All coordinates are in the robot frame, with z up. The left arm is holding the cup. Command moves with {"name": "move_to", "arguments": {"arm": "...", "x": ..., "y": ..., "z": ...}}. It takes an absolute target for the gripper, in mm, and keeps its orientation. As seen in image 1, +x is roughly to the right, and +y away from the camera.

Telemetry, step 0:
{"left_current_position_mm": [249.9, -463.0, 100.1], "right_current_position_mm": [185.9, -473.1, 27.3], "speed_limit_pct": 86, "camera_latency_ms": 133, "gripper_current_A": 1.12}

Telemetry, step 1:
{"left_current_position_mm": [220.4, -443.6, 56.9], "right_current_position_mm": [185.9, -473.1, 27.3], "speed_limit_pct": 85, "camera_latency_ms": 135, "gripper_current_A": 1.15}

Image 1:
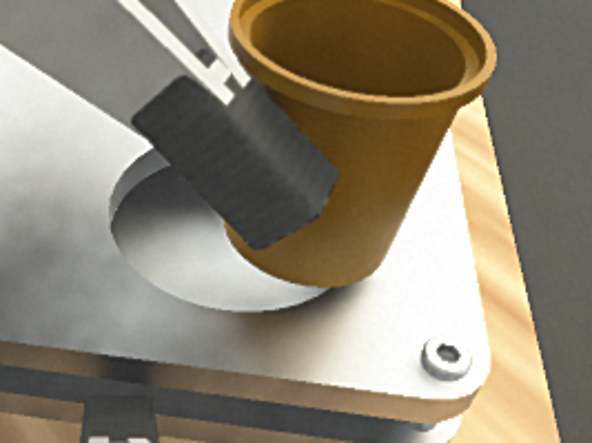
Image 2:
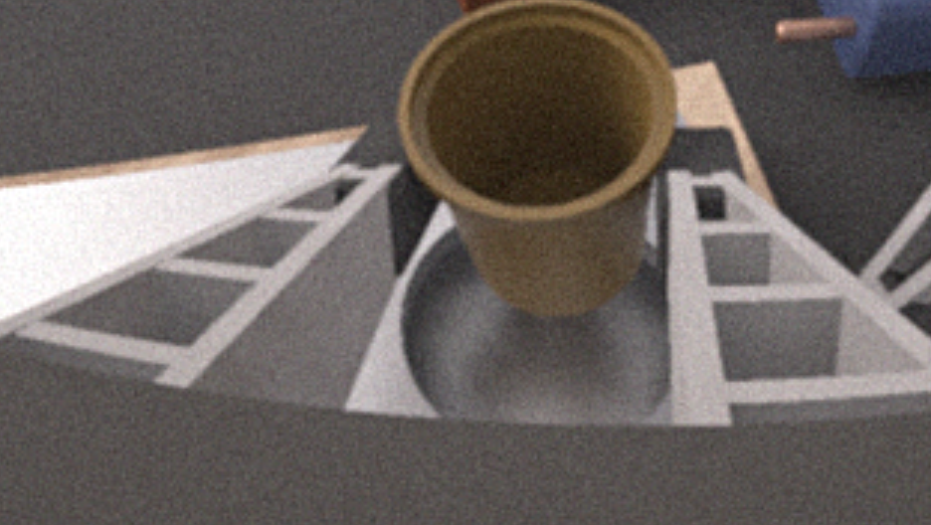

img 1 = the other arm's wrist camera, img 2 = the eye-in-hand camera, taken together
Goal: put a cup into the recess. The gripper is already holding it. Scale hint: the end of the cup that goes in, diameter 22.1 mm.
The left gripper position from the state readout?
[220.4, -443.6, 56.9]

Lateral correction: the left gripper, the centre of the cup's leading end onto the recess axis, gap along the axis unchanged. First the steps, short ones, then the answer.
Now at [220.4, -443.6, 56.9]
Move by [-9.5, 4.4, 0.0]
x: 220.4 - 9.5 = 210.9
y: -443.6 + 4.4 = -439.2
z: 56.9 + 0.0 = 56.9
Answer: {"name": "move_to", "arguments": {"arm": "left", "x": 210.9, "y": -439.2, "z": 56.9}}

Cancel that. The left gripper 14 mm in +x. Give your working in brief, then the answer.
Now at [220.4, -443.6, 56.9]
Move by [14.0, 0.0, 0.0]
x: 220.4 + 14.0 = 234.4
y: -443.6 + 0.0 = -443.6
z: 56.9 + 0.0 = 56.9
Answer: {"name": "move_to", "arguments": {"arm": "left", "x": 234.4, "y": -443.6, "z": 56.9}}
